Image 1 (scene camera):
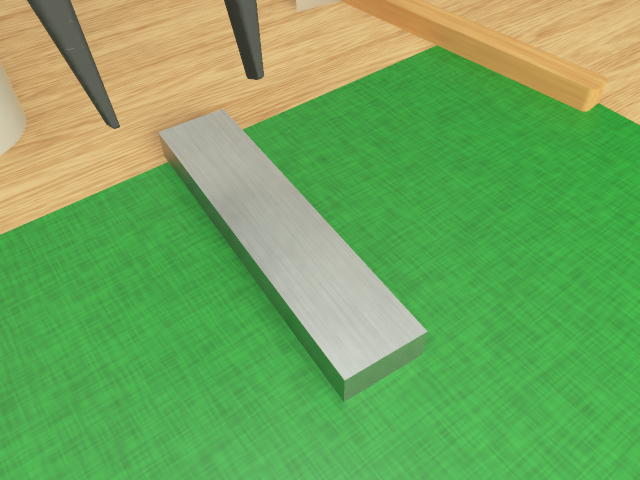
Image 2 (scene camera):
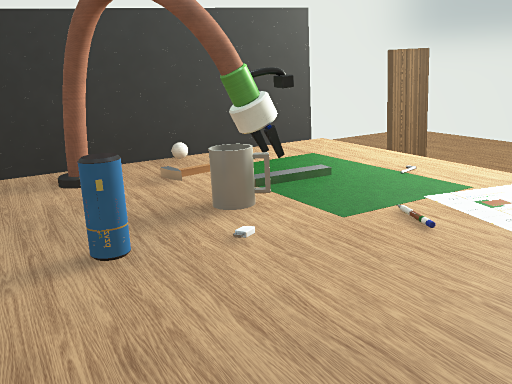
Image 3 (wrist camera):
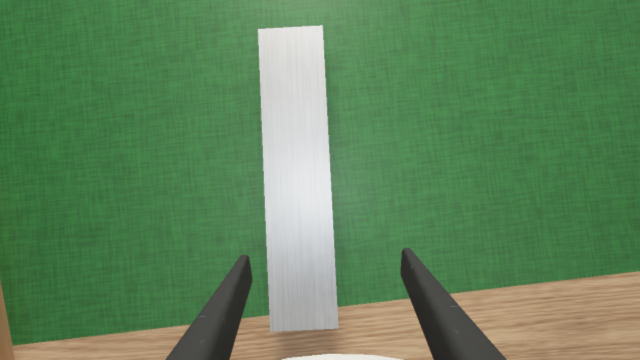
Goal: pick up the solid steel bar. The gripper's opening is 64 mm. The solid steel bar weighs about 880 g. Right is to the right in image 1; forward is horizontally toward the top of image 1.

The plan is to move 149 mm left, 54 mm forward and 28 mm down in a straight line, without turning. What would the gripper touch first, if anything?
The mug
